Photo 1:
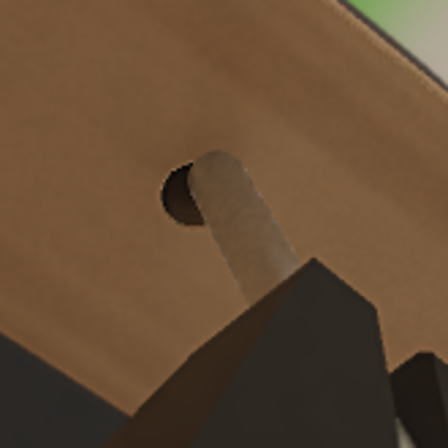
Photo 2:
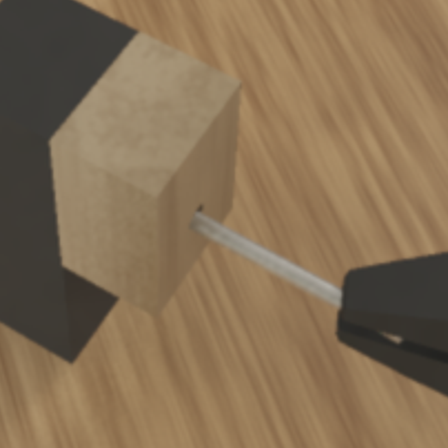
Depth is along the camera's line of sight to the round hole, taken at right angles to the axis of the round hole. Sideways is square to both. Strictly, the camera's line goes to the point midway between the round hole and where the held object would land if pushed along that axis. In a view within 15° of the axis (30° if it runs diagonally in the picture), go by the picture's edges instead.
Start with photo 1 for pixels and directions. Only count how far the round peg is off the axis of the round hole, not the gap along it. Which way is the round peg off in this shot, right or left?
It's off to the right.
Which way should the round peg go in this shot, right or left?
It should go left.
